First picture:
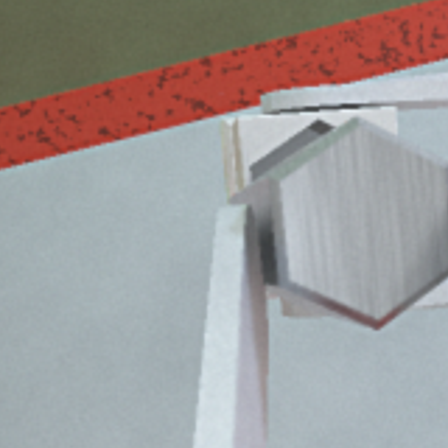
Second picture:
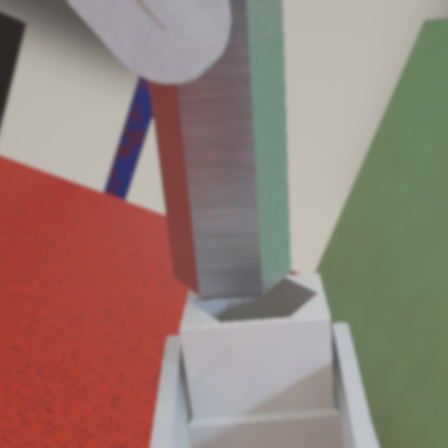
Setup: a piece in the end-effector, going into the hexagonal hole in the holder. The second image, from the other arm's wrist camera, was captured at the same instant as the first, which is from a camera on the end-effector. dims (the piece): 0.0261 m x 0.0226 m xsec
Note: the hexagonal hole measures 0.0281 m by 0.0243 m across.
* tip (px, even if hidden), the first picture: (300, 232)
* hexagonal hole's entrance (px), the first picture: (326, 202)
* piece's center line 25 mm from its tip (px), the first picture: (325, 229)
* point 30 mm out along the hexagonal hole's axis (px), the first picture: (351, 200)
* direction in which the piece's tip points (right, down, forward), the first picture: [-0.28, -0.02, 0.96]
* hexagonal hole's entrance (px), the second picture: (254, 297)
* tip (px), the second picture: (233, 279)
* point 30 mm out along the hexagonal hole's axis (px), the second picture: (241, 156)
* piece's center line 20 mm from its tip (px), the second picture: (226, 190)
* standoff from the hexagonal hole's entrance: 3 mm
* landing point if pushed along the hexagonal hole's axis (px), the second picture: (234, 291)
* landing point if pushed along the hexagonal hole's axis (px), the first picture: (299, 232)
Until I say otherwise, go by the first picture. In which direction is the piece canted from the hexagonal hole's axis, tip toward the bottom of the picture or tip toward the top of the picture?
down
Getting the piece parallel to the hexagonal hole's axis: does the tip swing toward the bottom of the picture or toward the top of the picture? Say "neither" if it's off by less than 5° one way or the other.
neither
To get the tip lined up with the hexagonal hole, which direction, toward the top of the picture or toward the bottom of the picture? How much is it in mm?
5 mm up
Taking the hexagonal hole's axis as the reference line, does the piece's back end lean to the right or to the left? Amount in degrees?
3° right
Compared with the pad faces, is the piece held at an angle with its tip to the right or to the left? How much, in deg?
12° left
